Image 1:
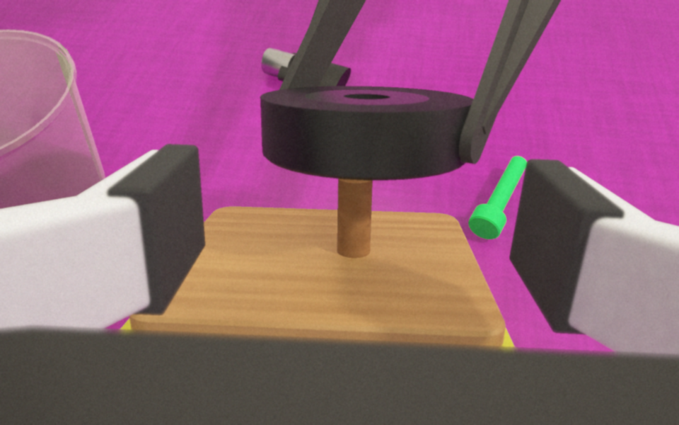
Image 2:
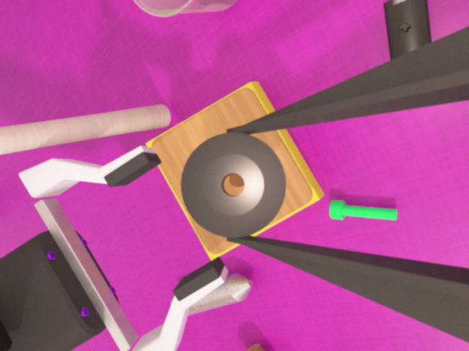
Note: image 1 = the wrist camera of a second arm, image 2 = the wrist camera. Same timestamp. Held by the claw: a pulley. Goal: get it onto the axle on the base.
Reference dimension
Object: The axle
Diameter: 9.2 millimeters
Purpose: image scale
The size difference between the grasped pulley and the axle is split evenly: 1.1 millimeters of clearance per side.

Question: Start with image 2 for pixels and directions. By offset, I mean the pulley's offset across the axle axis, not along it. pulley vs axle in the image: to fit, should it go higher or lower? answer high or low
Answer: high

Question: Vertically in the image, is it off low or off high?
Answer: Low

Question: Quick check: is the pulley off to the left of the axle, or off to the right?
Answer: It's off to the left.
